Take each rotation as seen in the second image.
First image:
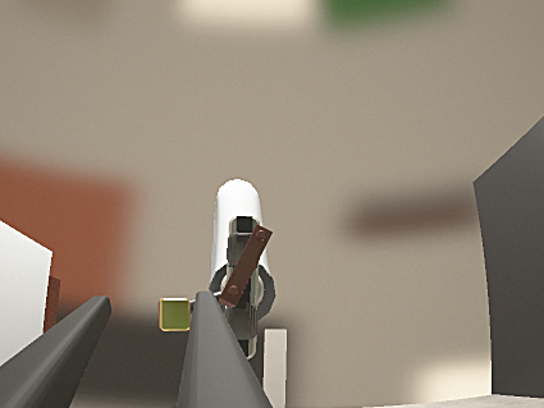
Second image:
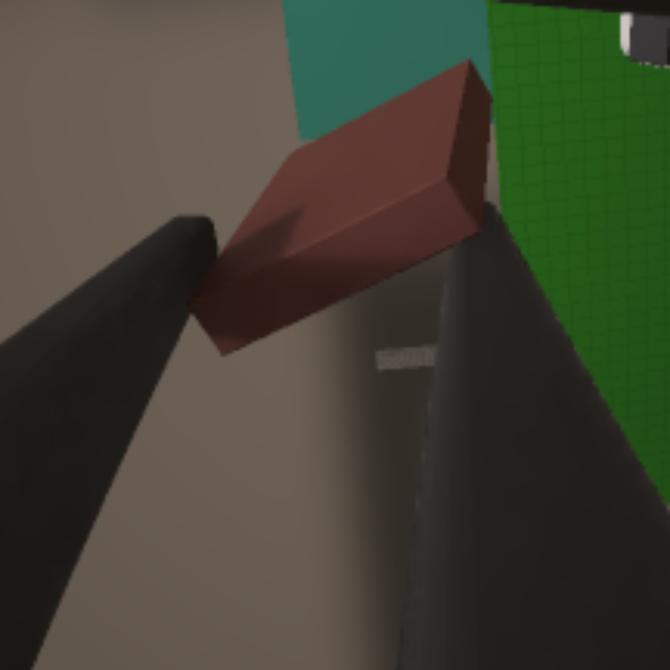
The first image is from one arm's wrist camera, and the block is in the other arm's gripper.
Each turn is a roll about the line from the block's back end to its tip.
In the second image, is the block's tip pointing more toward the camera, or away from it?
Away
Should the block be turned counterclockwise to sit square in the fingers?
No
